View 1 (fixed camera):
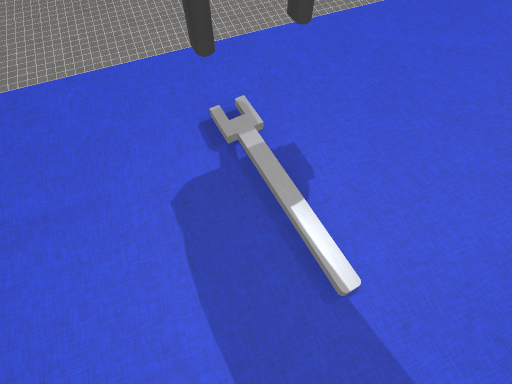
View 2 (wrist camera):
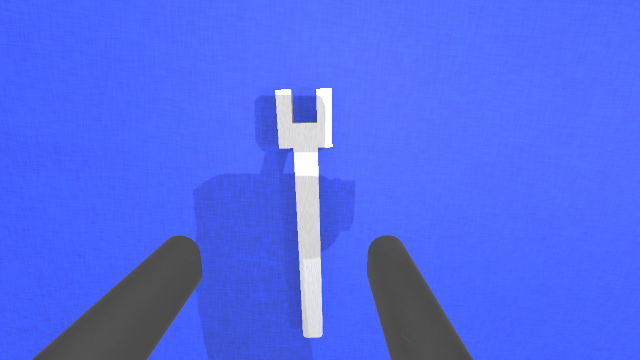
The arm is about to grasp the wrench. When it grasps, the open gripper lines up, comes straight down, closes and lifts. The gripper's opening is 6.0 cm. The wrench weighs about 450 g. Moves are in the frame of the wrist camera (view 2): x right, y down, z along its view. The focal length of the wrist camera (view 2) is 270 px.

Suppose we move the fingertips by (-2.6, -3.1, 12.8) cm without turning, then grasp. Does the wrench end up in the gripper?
No

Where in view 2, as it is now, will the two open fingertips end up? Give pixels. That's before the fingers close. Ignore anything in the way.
(238, 177) and (309, 177)

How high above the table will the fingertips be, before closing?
0.5 cm

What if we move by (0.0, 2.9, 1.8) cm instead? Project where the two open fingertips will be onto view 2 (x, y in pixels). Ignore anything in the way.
(221, 315) and (359, 315)

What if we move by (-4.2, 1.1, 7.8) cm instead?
(190, 240) and (282, 240)

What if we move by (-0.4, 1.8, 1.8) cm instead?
(212, 289) and (350, 289)

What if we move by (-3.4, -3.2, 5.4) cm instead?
(184, 175) and (290, 175)
